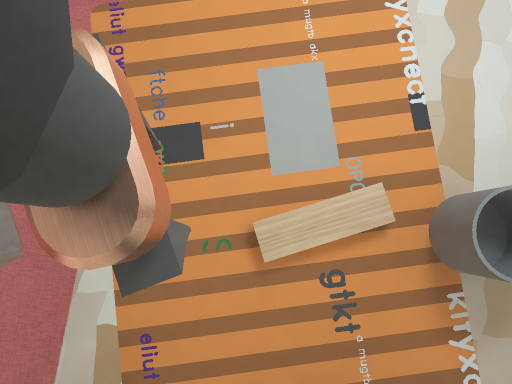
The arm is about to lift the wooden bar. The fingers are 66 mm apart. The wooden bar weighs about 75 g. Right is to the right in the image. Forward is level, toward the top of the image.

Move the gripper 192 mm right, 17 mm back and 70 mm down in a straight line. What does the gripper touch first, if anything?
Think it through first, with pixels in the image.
Path of the gripper's tip: [170, 189] to [383, 215]
Height above the table: 114 mm to 44 mm
Nothing is in the way.
Answer: Nothing
